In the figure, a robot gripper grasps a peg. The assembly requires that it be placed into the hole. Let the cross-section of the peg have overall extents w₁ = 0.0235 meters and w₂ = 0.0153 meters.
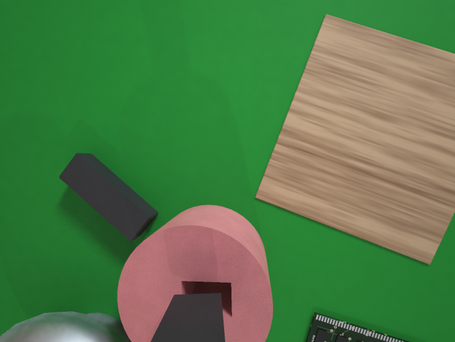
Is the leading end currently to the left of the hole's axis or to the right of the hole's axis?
Left
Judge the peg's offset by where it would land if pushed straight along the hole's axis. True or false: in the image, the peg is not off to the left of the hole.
False
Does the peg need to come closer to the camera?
Yes.
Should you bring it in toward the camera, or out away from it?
In toward the camera
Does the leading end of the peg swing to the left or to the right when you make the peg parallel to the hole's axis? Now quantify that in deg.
Right, 4 degrees
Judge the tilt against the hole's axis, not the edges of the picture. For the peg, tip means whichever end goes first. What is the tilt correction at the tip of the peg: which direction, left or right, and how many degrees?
Right, 4°
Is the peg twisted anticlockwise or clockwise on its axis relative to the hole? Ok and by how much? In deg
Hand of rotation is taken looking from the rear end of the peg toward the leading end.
0 degrees
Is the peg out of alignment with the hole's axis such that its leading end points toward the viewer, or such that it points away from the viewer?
Away
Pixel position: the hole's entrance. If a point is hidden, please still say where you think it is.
(206, 298)
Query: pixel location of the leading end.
(197, 309)
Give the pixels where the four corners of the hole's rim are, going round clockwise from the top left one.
(181, 280), (231, 282), (232, 317), (182, 314)
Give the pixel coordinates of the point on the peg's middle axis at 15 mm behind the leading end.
(195, 323)
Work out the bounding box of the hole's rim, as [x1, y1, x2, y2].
[181, 280, 232, 317]
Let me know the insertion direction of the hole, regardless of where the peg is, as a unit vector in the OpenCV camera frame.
[0.11, -0.05, 0.99]
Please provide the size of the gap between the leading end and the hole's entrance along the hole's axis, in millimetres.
7.5 mm
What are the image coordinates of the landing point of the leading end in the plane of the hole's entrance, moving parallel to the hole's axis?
(201, 300)
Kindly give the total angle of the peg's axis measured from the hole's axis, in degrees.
16 degrees
